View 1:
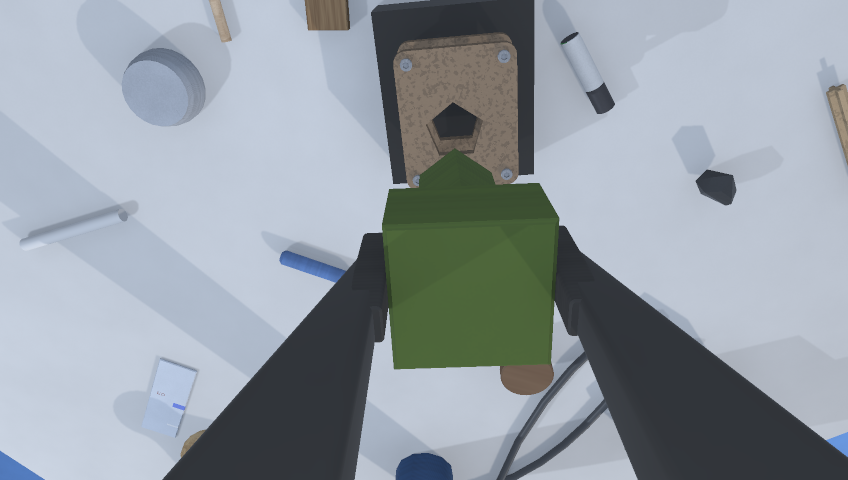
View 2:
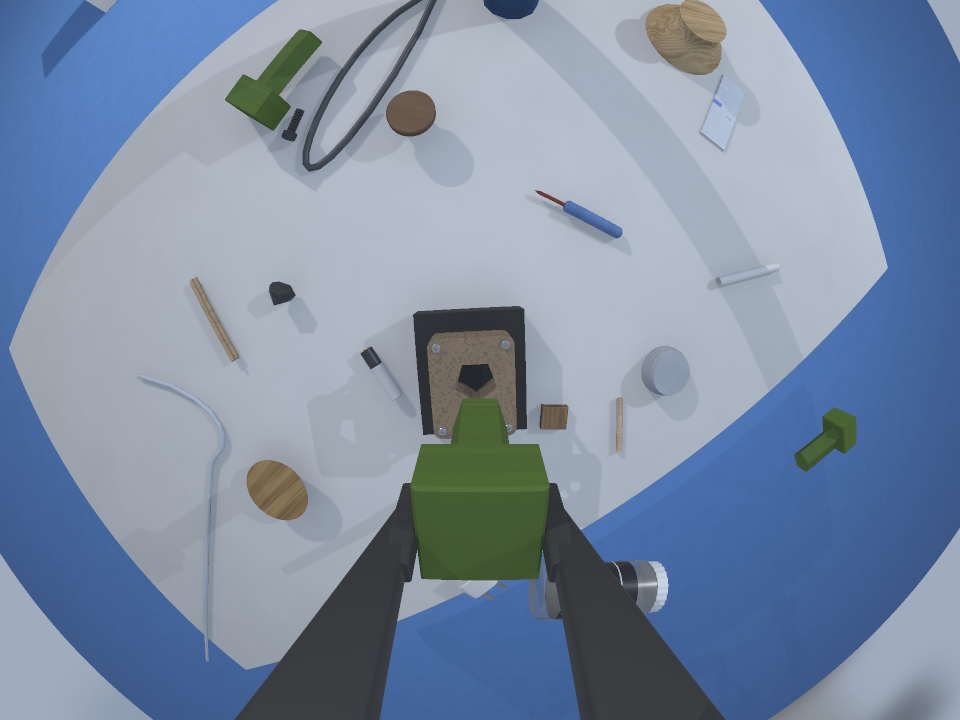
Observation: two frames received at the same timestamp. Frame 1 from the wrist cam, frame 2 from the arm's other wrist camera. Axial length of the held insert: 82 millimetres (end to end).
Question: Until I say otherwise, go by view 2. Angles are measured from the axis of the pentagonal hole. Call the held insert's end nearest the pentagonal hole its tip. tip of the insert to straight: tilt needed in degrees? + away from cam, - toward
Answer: +5°
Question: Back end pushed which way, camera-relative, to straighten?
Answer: Toward the camera.
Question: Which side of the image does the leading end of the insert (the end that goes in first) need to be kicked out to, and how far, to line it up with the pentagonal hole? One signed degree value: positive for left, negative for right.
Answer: 3°
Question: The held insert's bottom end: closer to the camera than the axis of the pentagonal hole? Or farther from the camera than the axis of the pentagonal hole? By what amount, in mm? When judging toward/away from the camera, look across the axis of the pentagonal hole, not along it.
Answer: farther, 1.2 mm
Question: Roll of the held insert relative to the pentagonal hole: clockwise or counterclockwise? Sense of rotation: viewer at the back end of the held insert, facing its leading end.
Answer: clockwise
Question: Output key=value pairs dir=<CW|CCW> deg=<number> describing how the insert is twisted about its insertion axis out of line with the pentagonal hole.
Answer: dir=CW deg=3
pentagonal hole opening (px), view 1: [454, 131]
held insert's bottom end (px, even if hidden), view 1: [455, 183]
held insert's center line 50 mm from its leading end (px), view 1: [463, 241]
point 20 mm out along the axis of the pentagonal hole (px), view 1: [455, 146]
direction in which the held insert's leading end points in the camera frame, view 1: [0.01, -0.41, 0.91]
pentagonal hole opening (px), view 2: [475, 381]
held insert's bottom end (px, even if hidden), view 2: [480, 418]
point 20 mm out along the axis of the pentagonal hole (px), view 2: [476, 391]
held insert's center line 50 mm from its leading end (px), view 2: [480, 479]
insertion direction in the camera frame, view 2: [-0.04, -0.21, 0.98]
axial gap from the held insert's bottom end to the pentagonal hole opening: 61.5 mm
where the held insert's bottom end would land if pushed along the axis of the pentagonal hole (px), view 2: [476, 383]
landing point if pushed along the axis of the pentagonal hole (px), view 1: [454, 129]
